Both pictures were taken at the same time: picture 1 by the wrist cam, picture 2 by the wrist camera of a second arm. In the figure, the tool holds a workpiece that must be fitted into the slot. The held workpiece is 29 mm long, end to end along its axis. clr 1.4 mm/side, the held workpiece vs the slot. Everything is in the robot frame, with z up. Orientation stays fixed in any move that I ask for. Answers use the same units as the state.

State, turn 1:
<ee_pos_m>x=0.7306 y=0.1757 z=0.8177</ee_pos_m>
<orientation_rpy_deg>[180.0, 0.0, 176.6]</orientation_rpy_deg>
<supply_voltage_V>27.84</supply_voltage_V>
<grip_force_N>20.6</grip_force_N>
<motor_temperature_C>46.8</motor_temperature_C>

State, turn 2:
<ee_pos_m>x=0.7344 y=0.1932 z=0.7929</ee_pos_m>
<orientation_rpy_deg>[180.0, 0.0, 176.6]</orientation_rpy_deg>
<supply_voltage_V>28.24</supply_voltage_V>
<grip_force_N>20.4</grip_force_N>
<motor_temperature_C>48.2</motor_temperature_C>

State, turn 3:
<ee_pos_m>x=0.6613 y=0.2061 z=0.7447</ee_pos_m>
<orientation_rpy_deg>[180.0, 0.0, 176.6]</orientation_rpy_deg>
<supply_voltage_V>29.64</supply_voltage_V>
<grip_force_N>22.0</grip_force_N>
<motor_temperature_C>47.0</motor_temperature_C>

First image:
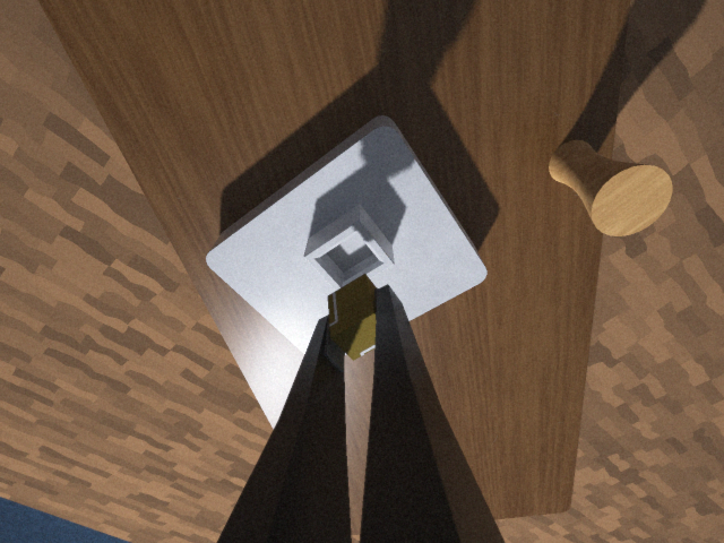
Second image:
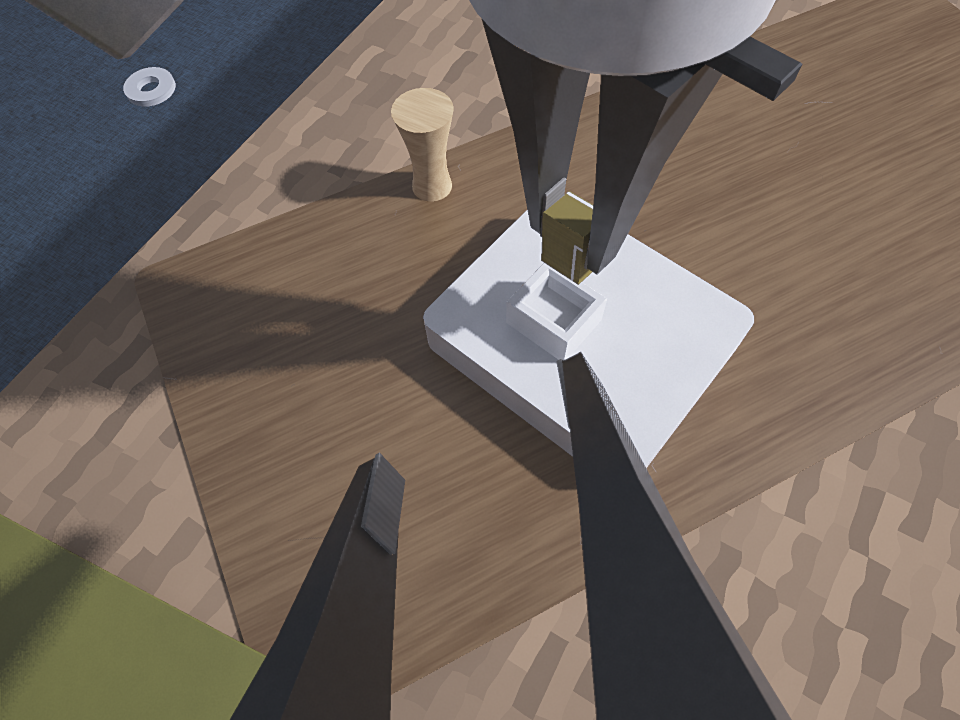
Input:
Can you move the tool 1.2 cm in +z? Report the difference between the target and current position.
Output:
x=0.0000 y=0.0000 z=0.0120
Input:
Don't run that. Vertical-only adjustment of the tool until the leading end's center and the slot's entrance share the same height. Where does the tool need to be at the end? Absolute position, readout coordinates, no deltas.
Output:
x=0.6613 y=0.2061 z=0.7217
